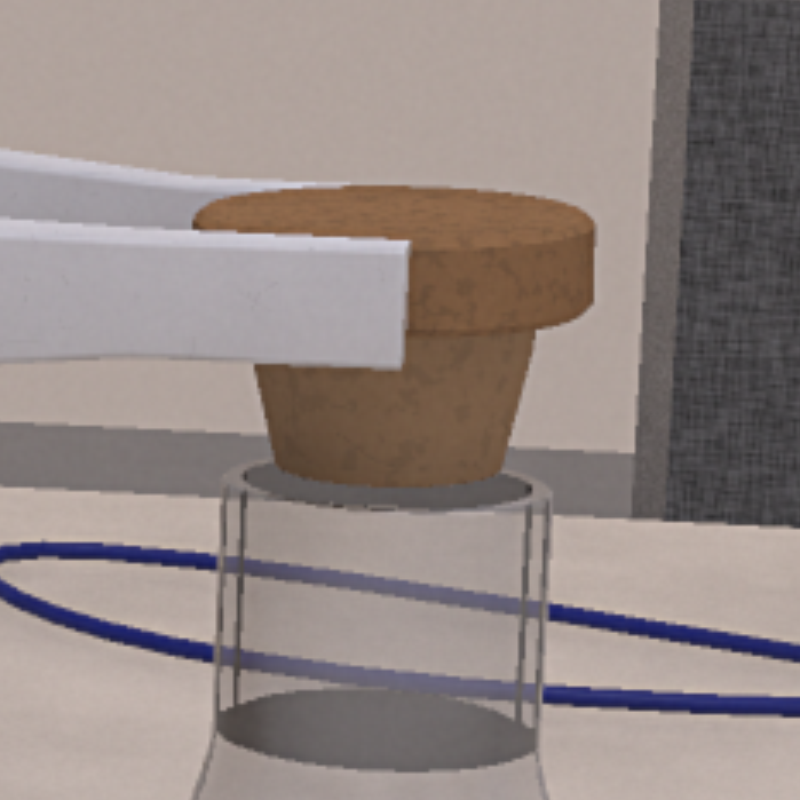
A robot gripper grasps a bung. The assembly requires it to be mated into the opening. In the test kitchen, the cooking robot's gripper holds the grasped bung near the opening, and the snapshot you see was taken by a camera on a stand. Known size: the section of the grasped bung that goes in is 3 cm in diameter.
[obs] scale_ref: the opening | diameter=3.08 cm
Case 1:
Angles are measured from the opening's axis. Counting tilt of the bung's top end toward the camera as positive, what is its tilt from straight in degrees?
2°
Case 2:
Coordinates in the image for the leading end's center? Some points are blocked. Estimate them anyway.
(388, 464)
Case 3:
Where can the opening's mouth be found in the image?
(386, 482)
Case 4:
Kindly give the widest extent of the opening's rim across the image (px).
291
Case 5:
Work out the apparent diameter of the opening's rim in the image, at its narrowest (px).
51
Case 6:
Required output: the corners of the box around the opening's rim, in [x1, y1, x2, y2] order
[242, 456, 533, 509]
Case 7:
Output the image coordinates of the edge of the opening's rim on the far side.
(388, 457)
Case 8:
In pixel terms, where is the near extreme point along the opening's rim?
(385, 508)
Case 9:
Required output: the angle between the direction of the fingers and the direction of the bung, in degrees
89
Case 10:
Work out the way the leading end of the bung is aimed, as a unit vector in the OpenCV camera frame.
[0.00, 0.98, 0.19]
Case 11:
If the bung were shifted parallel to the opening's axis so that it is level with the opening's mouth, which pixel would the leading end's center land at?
(387, 482)
